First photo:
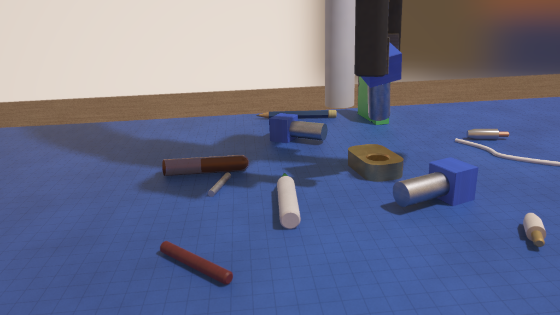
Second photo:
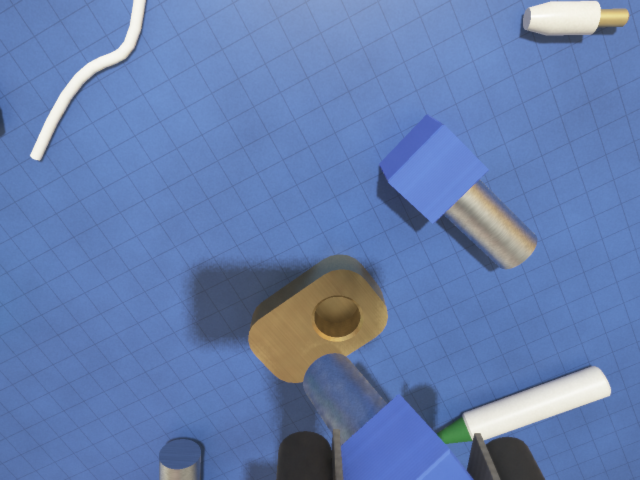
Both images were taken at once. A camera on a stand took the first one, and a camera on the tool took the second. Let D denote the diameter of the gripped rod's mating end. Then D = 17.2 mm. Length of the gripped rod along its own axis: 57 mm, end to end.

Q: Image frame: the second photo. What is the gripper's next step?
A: Tilt the gripped rod's back end 22 deg left, pivoting on its tip. Move the gripped rod 4.6 mm right and 0.9 mm toward the camera. Then guide it straight in.

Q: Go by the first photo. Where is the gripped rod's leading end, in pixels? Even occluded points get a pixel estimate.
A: (379, 114)

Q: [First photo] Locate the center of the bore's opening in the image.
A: (378, 157)

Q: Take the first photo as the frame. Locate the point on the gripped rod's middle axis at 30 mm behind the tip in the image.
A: (378, 82)

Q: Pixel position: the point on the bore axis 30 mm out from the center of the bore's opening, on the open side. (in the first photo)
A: (379, 121)

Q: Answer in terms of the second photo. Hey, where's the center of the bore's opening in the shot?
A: (337, 318)

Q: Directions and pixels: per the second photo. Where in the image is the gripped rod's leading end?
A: (328, 377)

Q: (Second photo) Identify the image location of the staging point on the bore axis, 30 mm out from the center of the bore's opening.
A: (342, 365)

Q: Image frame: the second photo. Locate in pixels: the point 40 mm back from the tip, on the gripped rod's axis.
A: (393, 464)

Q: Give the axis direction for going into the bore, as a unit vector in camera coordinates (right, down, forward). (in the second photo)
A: [-0.02, -0.36, 0.93]

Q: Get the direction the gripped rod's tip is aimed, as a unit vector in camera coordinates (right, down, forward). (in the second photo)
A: [-0.39, -0.32, 0.86]

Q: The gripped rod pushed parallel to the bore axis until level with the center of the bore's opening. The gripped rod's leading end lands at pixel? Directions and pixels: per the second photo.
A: (325, 321)

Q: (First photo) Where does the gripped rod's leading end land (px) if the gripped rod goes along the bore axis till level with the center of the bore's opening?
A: (377, 155)
